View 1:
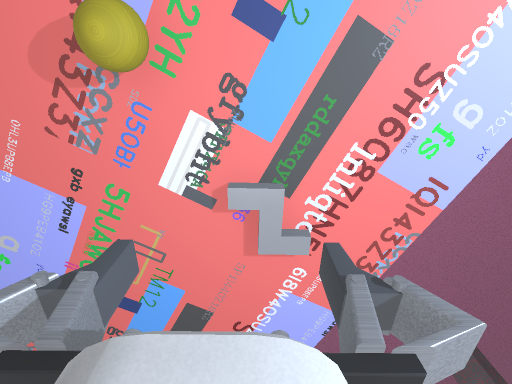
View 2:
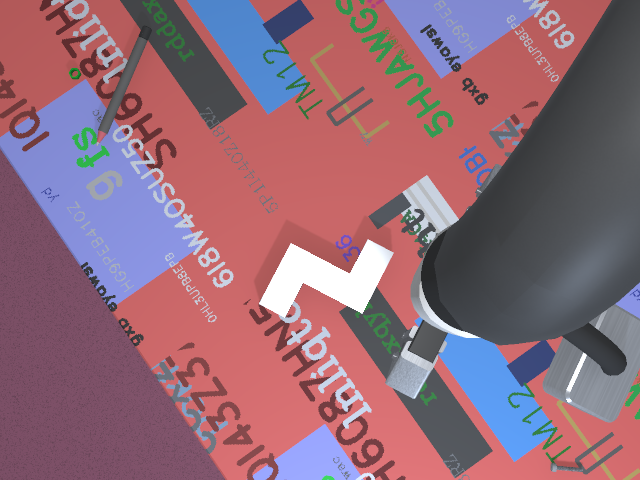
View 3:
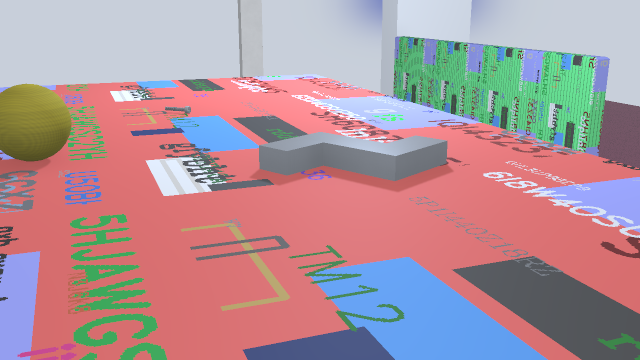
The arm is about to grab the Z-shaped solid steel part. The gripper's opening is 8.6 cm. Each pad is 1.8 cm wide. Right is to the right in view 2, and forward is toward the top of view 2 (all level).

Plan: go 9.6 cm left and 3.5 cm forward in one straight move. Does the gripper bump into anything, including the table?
No.
